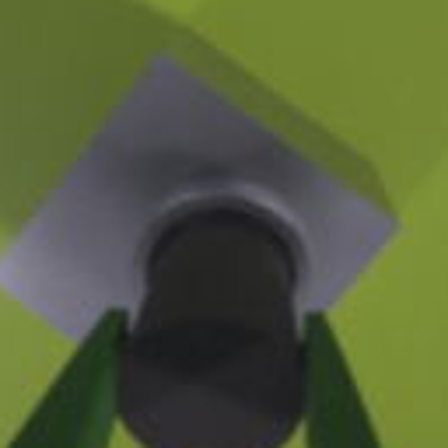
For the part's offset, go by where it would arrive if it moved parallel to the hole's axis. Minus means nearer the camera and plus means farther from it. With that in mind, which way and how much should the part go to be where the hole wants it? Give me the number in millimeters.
-1 mm

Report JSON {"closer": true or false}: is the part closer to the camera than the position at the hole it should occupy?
{"closer": false}

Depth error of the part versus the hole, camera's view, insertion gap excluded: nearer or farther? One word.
farther

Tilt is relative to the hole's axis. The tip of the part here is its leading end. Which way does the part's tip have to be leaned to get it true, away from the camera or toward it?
Away

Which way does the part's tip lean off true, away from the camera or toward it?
Toward
